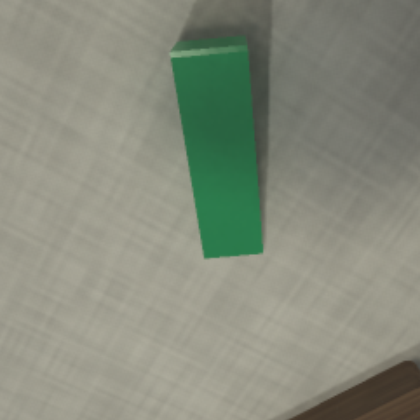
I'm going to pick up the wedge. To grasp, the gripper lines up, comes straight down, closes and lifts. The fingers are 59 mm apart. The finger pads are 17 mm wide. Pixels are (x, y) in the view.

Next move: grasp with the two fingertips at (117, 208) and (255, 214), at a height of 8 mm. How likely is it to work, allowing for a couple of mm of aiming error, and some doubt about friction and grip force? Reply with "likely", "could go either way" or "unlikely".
could go either way
